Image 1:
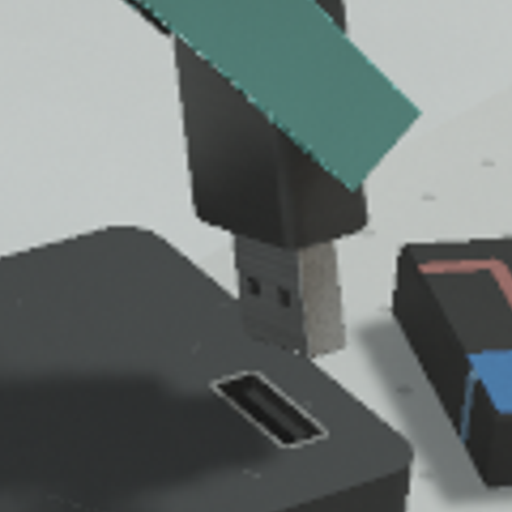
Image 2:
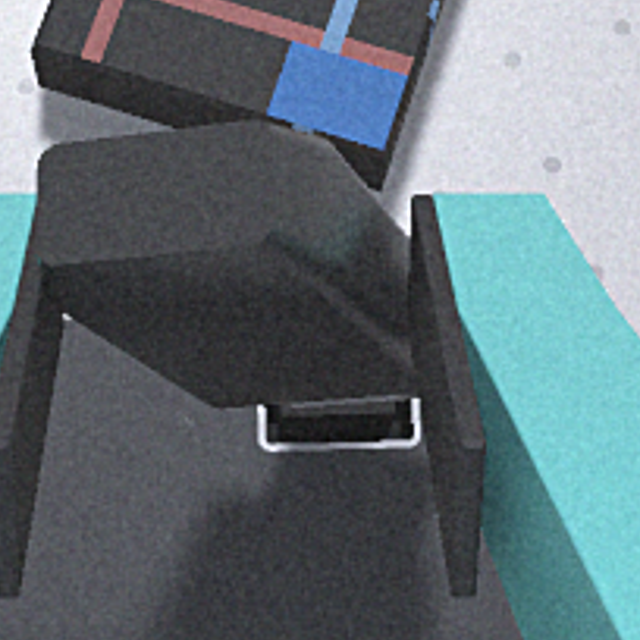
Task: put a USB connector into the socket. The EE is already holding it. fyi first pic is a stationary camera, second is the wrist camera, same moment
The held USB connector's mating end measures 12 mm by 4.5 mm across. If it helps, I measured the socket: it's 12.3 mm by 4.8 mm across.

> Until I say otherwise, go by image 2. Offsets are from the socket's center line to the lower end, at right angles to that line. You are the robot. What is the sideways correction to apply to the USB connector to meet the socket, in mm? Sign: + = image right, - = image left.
-1.6 mm
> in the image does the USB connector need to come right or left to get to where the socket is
left
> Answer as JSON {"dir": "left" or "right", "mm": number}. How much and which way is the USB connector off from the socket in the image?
{"dir": "right", "mm": 1.6}
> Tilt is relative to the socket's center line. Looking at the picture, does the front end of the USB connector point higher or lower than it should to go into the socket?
higher
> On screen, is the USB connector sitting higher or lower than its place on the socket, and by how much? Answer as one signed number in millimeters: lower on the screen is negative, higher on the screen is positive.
+1.0 mm
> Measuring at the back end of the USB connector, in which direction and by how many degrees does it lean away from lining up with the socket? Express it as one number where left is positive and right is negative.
+18°
